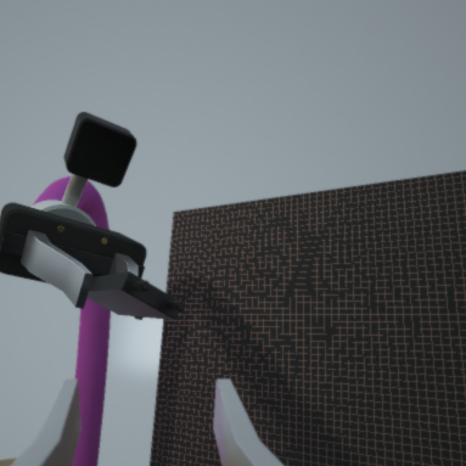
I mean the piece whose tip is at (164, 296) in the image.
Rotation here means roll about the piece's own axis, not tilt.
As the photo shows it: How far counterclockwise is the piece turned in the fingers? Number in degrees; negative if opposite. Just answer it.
-15.9
